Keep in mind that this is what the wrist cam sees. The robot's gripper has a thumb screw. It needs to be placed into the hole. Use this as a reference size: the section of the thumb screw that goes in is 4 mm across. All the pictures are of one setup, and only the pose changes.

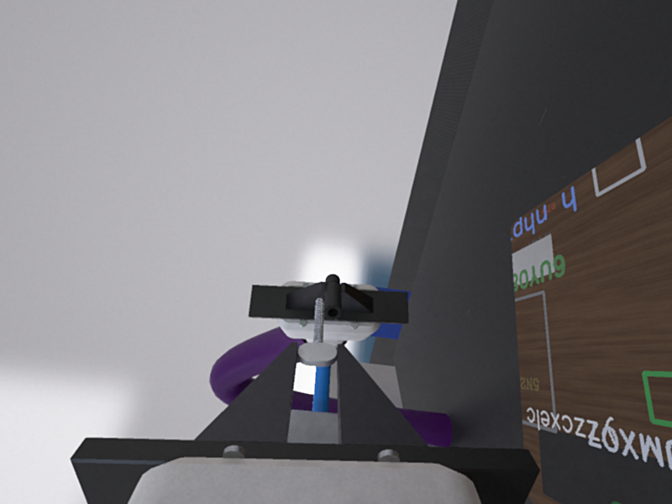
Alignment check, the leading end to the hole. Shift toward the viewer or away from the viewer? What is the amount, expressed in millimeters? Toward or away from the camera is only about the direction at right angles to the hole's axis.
6.5 mm away
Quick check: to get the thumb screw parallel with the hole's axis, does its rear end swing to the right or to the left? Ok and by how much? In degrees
0°
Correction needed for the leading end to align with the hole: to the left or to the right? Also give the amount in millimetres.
6.3 mm right
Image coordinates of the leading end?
(320, 301)
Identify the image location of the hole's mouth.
(333, 313)

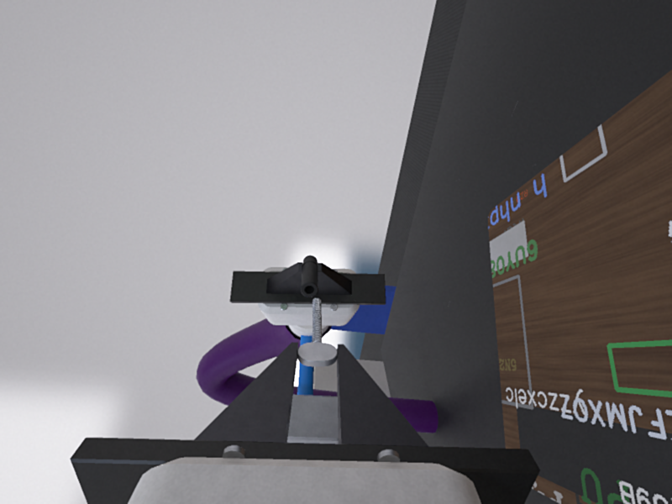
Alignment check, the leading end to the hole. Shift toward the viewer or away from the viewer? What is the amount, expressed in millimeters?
0.3 mm away
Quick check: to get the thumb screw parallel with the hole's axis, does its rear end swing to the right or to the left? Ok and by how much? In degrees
0°
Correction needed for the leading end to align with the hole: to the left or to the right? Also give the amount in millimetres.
3.6 mm left
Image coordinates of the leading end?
(316, 301)
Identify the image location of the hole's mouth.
(309, 289)

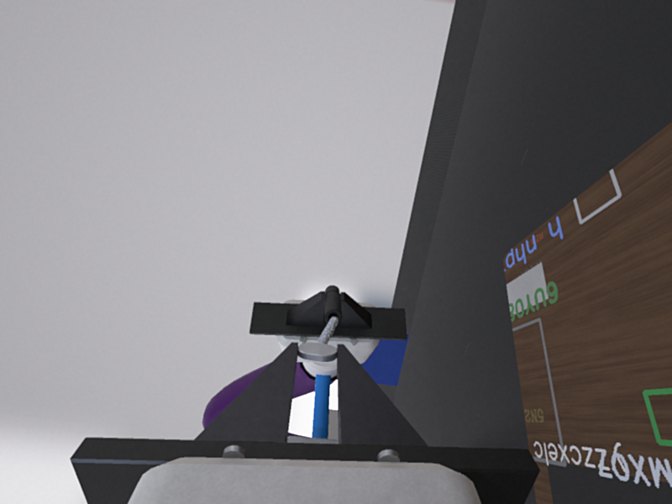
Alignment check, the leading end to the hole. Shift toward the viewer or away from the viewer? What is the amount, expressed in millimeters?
1.8 mm away
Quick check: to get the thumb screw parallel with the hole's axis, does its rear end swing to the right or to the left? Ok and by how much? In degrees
11° right
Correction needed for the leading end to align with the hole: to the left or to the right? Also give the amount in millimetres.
0.4 mm left
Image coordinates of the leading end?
(334, 320)
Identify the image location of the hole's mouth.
(333, 317)

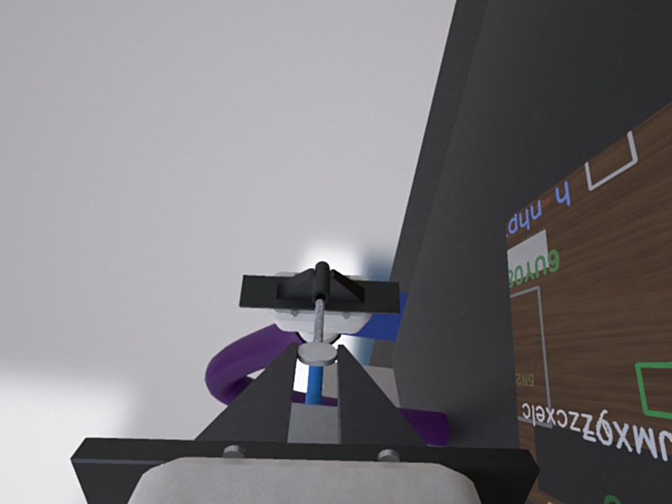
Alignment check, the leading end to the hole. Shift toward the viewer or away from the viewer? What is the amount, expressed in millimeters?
1.2 mm toward
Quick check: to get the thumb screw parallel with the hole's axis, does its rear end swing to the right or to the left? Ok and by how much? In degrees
0°
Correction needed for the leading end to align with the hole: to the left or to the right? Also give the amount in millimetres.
0.2 mm right
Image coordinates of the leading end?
(320, 302)
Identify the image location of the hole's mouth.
(320, 297)

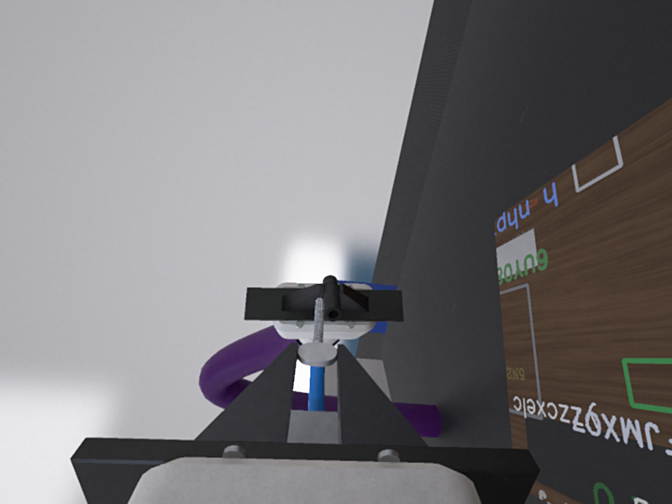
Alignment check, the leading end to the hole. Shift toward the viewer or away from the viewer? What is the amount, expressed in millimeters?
8.5 mm away
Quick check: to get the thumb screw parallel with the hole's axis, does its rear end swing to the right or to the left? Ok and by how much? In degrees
3° right
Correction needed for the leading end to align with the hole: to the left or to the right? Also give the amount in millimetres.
5.9 mm right
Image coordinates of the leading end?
(320, 301)
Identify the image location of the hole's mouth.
(333, 314)

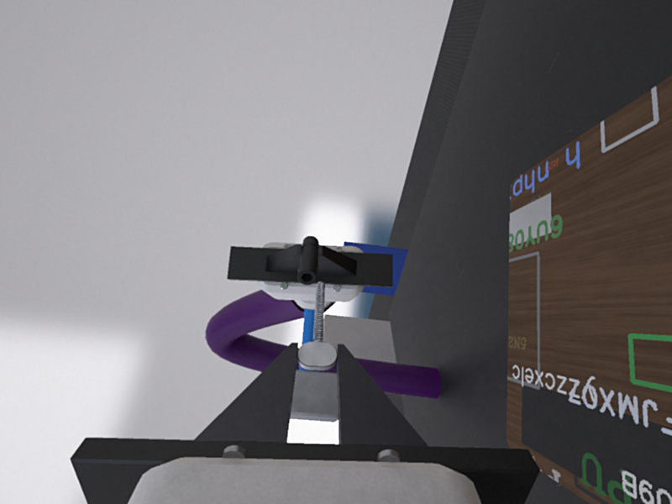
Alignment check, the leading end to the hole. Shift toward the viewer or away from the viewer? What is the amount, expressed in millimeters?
1.7 mm toward
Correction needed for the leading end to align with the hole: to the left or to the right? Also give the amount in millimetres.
6.4 mm left
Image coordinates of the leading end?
(320, 284)
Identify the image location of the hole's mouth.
(307, 277)

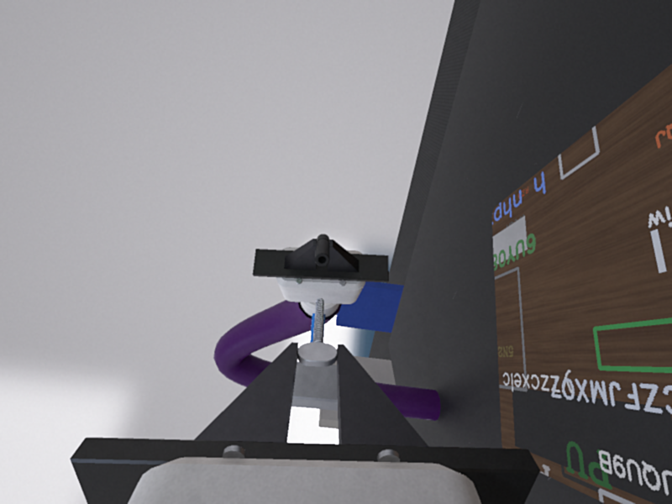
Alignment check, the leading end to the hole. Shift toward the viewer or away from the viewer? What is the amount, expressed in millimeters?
0.0 mm
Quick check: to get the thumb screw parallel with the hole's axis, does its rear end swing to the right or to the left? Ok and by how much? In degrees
0°
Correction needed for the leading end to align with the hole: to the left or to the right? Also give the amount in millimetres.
0.0 mm
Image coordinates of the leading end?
(320, 301)
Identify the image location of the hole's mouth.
(322, 260)
